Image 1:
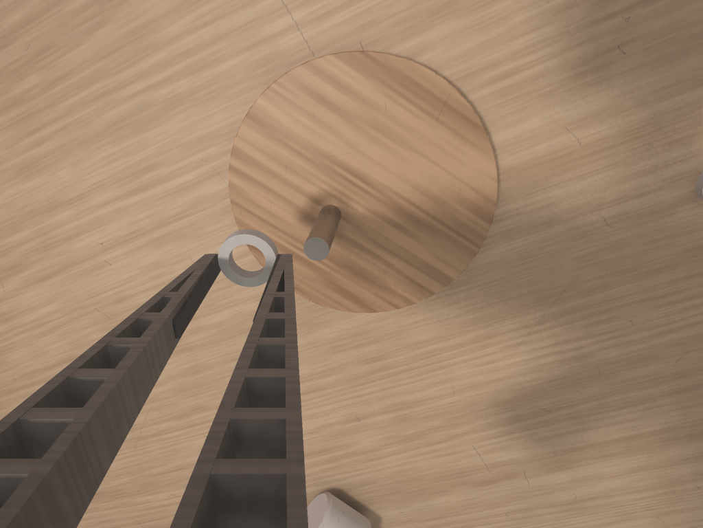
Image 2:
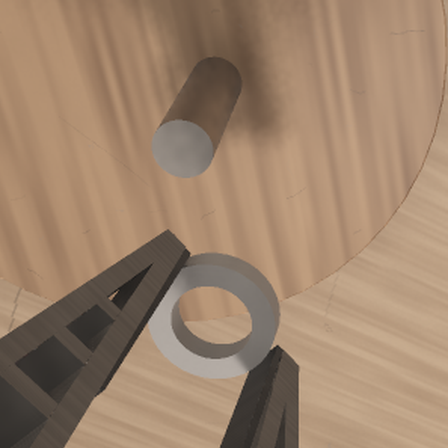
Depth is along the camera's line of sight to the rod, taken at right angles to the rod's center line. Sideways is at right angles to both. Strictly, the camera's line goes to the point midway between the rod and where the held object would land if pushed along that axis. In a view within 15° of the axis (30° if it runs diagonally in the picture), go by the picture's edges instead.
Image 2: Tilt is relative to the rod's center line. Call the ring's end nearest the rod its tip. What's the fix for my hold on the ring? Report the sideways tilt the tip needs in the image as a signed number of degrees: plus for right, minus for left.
-5°
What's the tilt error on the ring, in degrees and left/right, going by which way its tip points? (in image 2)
5° right
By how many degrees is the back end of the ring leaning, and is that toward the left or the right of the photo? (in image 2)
5°, toward the left.
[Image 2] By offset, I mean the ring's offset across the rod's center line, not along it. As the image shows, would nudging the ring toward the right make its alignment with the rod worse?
Yes
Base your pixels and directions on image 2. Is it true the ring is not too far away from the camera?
No
